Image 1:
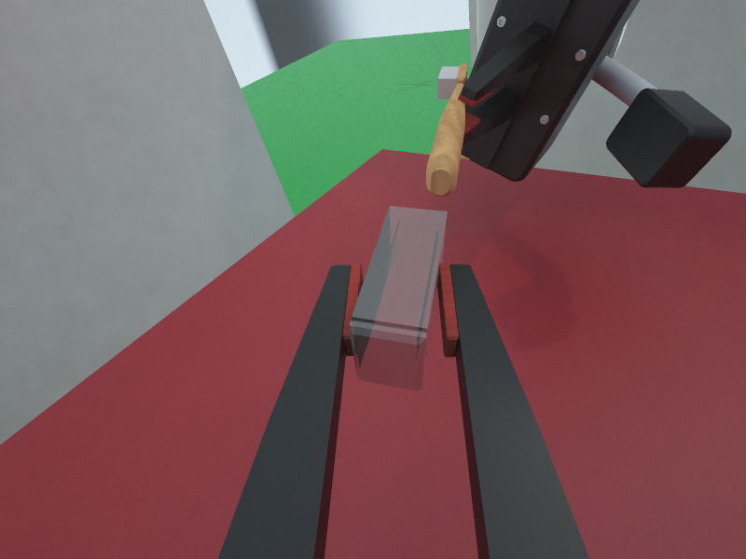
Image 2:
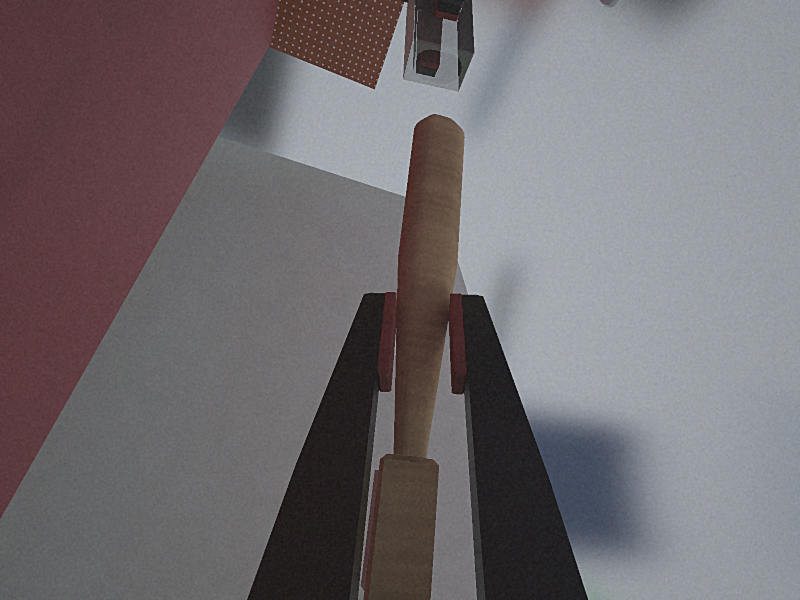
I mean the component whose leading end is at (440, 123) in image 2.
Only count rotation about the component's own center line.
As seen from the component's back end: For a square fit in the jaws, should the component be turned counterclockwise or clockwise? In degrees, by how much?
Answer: 17 degrees counterclockwise

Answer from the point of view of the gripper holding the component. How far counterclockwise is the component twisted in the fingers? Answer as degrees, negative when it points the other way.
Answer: -17

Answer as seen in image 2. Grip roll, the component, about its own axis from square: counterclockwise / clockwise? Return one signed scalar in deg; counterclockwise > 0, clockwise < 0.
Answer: -17

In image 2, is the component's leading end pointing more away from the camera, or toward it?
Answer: away
